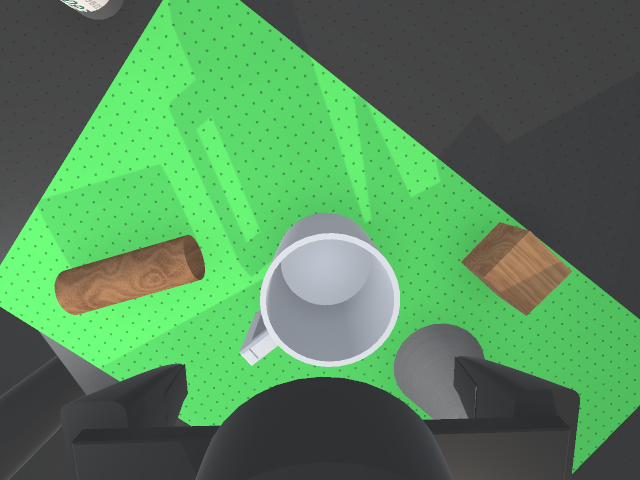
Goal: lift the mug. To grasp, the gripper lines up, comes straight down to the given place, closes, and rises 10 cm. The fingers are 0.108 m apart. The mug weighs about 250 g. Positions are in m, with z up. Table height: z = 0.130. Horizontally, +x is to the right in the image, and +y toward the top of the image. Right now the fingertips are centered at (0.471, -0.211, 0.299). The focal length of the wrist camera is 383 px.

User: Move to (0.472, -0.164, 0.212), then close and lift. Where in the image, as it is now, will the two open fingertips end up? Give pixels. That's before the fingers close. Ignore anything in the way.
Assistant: (231, 229) and (410, 225)

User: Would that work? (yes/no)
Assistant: no
